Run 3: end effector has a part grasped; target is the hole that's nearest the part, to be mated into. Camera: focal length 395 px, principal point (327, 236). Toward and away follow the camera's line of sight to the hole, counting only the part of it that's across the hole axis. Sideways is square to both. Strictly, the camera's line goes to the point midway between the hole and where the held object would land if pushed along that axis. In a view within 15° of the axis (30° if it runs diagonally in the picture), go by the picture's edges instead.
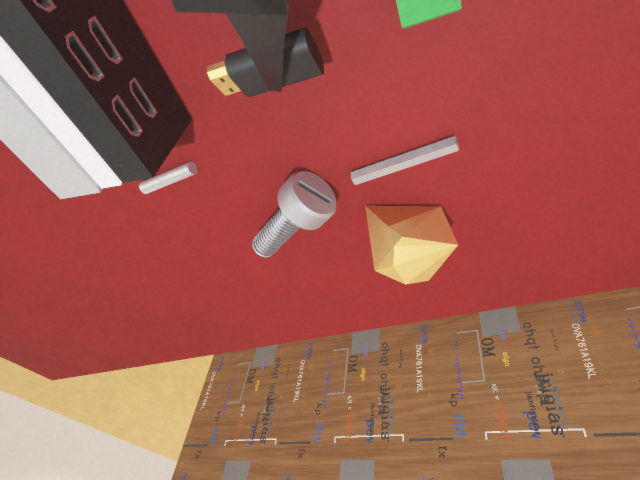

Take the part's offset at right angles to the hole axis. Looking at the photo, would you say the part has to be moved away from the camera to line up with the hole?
Yes
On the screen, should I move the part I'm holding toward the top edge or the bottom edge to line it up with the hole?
top
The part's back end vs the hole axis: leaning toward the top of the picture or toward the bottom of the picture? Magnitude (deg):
Up, 3 degrees
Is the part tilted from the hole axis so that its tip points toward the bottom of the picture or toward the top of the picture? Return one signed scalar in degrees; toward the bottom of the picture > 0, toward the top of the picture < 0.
3
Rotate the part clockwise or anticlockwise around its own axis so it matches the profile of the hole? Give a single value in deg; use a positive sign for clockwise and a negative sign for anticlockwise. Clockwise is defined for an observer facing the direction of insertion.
26
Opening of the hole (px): (142, 99)
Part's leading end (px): (217, 83)
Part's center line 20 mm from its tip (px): (263, 68)
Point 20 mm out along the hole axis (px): (182, 89)
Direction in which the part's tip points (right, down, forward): [-0.94, 0.16, 0.31]
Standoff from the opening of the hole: 38.1 mm
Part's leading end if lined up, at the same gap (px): (221, 79)
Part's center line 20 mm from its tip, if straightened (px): (264, 71)
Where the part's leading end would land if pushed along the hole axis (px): (137, 103)
